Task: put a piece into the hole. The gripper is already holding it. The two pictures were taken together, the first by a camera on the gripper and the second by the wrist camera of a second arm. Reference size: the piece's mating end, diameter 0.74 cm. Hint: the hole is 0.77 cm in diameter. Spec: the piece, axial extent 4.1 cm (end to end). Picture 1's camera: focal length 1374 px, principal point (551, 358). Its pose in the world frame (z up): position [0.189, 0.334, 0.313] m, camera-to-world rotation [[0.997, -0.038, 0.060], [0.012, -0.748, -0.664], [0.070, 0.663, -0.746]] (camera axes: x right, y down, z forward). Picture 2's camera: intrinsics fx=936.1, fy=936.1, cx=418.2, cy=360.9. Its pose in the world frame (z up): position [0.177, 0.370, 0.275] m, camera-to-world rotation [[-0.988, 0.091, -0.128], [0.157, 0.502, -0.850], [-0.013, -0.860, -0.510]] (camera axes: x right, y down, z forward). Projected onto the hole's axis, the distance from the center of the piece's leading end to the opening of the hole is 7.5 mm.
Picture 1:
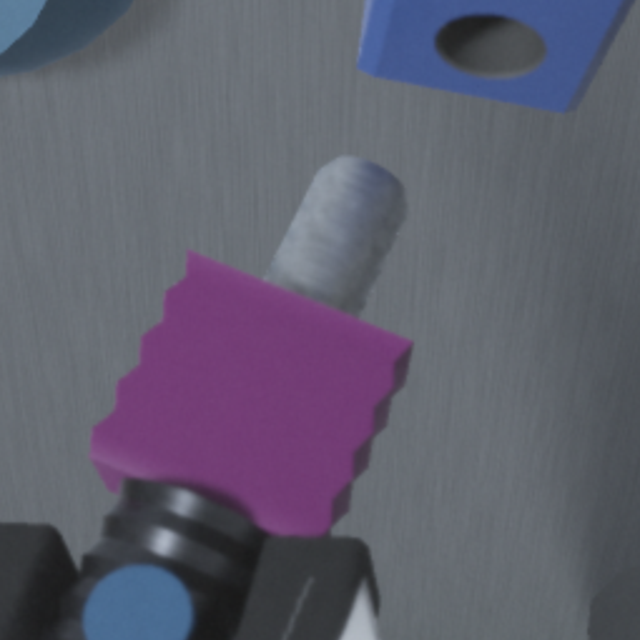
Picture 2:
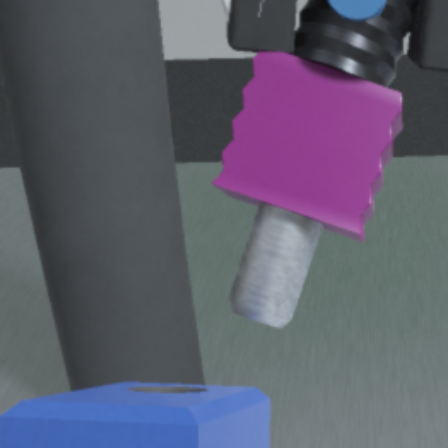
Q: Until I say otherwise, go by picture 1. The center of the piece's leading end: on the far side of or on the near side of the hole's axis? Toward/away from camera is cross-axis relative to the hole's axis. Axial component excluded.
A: far side
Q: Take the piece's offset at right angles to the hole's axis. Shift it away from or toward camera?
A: Toward
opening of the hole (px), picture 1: (490, 47)
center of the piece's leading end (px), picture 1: (369, 180)
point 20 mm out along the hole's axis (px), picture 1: (467, 297)
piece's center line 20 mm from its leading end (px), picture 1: (257, 410)
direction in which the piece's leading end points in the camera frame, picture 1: [0.34, -0.86, 0.37]
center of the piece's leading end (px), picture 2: (256, 319)
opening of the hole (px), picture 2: (168, 389)
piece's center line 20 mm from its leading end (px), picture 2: (312, 151)
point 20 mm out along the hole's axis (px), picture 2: (172, 196)
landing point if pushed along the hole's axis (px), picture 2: (254, 385)
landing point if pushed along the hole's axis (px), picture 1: (379, 96)
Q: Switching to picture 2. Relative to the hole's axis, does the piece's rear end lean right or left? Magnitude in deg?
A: right, 16.6°
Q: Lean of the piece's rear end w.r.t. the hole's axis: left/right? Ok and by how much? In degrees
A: right, 16.6°
